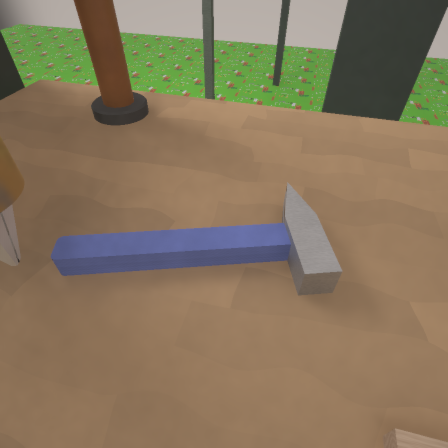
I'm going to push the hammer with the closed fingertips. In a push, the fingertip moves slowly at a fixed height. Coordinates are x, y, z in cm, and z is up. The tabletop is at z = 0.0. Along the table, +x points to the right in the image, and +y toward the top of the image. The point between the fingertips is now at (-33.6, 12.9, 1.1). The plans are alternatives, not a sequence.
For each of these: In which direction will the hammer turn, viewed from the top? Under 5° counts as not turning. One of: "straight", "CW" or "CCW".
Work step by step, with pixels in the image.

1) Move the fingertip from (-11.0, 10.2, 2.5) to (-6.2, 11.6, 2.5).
Center of mass: (290, 241)
Path: (271, 279) to (326, 266)
Looking along the push, its line passes 4.1 cm right of the center of mass.
Pushing on the right turns it counterclockwise.
Answer: CCW

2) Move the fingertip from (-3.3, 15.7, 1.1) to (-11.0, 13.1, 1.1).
Center of mass: (290, 241)
Path: (342, 240) to (266, 261)
Looking along the push, its line passes 1.2 cm left of the center of mass.
Pushing on the left turns it clockwise.
Answer: CW

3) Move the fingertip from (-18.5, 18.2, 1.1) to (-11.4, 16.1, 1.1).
Center of mass: (290, 241)
Path: (188, 222) to (259, 238)
Looking along the push, its line passes 0.1 cm left of the center of mass.
The fingertip meets that side 68° from head-on, so it slides along it, and the force ends up right of the center of mass.
That turns it counterclockwise.
Answer: CCW

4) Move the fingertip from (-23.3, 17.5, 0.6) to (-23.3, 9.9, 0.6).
Center of mass: (290, 241)
Path: (141, 230) to (124, 294)
Looking along the push, its line passes 14.8 cm right of the center of mass.
Pushing on the right turns it counterclockwise.
Answer: CCW

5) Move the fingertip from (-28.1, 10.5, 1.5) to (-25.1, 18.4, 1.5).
Center of mass: (290, 241)
Path: (65, 281) to (123, 217)
Looking along the push, its line passes 16.6 cm left of the center of mass.
Pushing on the left turns it clockwise.
Answer: CW

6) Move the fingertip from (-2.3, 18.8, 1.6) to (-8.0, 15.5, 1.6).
Center of mass: (290, 241)
Path: (345, 216) to (295, 239)
The line of the push goes through the center of mass.
That leaves almost no lever to turn it.
Answer: straight

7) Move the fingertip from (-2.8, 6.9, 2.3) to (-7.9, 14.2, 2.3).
Center of mass: (290, 241)
Path: (386, 318) to (299, 244)
The line of the push goes through the center of mass.
That leaves almost no lever to turn it.
Answer: straight

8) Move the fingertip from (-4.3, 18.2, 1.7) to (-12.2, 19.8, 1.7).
Center of mass: (290, 241)
Path: (327, 219) to (249, 208)
Looking along the push, its line passes 3.8 cm right of the center of mass.
Pushing on the right turns it counterclockwise.
Answer: CCW
